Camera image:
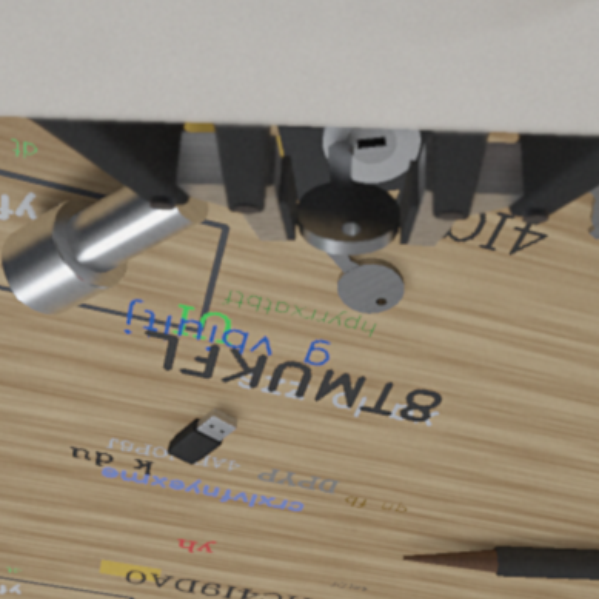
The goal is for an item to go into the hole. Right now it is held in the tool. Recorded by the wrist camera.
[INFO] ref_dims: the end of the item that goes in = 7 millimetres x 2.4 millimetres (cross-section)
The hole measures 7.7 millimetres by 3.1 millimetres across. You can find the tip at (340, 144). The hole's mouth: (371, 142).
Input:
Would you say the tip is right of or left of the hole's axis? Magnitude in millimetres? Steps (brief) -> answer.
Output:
Tip at (340, 144), hole at (371, 142)
Gap along the axis ≈ 0.2 mm
Pushed straight in, it lands at (340, 144)
Its miss has a component of 30.6 px left
Scale that way ≈ 3.86 px/mm
Offset = 30.6 / 3.86 = 7.9 mm
Final answer: Left, 7.9 mm

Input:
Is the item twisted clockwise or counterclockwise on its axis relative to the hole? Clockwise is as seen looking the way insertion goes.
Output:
Clockwise

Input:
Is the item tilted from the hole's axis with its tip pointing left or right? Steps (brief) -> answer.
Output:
Tip at (340, 144)
30 mm back along its center line: (348, 213)
If it were straight, that would be at (337, 214)
The difference has a component of 10.4 px right
At about 4.45 px/mm, that's 10.4 / 4.45 = 2.3 mm
Its rear end leans asin(2.3 / 30) = 4° that way, so its tip points left
Final answer: Left

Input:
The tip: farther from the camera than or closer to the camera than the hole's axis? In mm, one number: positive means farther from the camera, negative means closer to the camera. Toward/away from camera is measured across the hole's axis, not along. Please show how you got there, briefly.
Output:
Tip at (340, 144), hole at (371, 142)
Gap along the axis ≈ 0.2 mm
Pushed straight in, it lands at (340, 144)
Its miss has a component of 1.7 px farther from the camera
Scale that way ≈ 3.31 px/mm
Offset = 1.7 / 3.31 = 0.5 mm
Final answer: 0.5

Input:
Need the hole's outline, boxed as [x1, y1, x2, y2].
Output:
[356, 136, 386, 149]

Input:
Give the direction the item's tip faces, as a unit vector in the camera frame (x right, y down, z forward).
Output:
[-0.06, -0.60, 0.80]
